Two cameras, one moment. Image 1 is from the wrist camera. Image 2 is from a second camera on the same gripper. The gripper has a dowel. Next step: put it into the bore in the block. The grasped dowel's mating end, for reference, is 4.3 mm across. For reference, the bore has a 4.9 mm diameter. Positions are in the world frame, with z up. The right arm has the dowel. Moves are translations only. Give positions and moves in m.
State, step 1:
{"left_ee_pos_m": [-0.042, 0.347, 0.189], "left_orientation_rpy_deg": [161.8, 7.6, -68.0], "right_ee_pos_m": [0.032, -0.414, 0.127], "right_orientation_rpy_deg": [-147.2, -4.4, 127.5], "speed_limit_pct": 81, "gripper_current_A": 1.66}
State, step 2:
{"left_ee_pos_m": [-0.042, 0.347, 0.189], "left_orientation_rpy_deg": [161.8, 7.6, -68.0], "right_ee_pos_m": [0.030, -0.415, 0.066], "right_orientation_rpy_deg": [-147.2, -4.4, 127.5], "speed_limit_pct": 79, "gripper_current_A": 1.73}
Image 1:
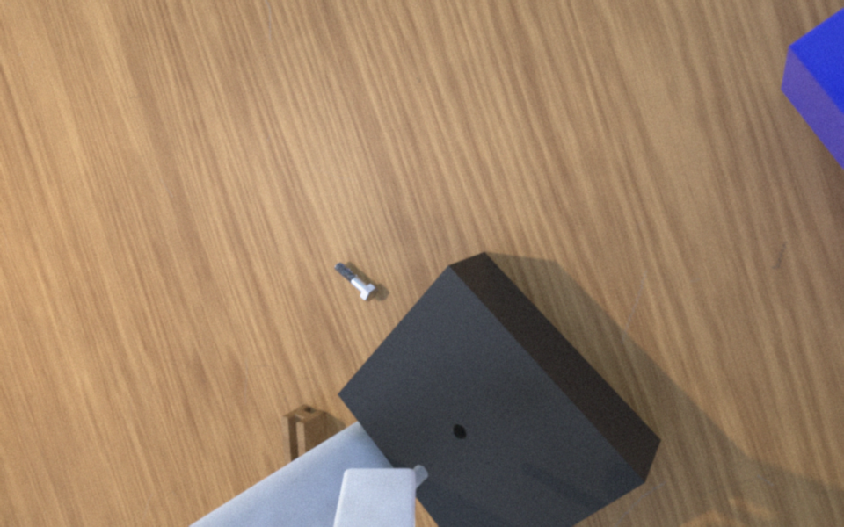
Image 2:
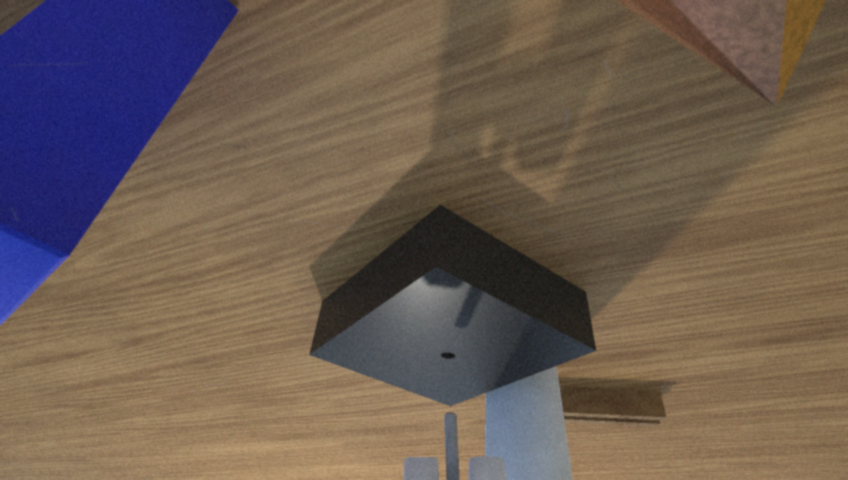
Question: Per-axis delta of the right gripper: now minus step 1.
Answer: [-0.002, -0.001, -0.061]
